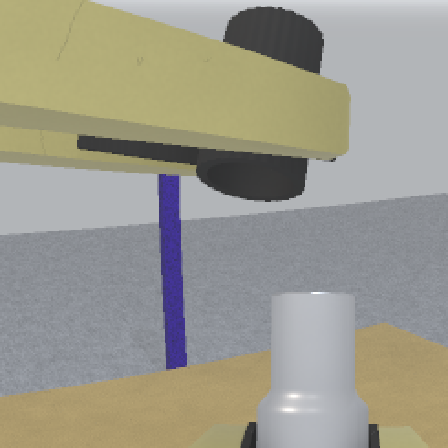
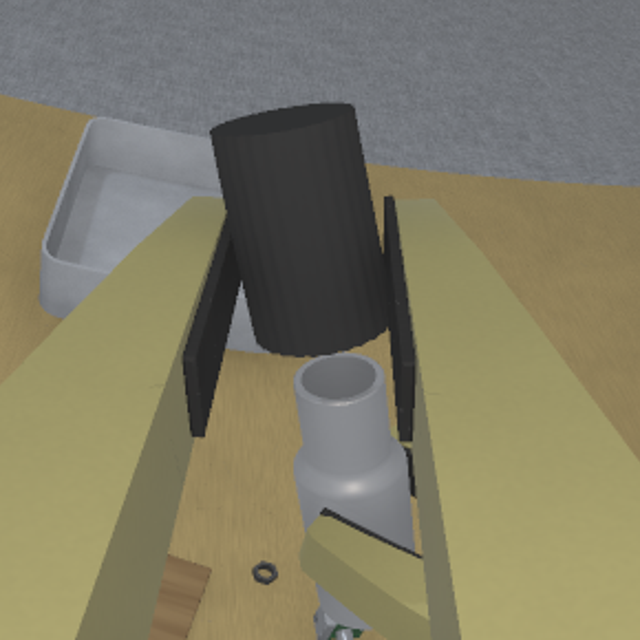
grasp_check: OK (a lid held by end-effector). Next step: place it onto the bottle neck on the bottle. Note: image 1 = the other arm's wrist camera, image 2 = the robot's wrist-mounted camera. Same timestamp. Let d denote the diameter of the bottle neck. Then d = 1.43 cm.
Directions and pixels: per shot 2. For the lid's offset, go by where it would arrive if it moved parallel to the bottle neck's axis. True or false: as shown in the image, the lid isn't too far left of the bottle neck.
False
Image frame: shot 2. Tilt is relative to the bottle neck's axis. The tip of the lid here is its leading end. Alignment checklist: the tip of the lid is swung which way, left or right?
right
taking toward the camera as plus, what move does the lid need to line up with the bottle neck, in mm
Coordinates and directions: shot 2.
-12 mm
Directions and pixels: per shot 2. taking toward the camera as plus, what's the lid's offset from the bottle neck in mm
+12 mm
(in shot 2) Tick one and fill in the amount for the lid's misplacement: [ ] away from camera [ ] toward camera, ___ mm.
Toward camera, 12 mm
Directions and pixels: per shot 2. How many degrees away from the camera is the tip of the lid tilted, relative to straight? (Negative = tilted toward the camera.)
-9.8°
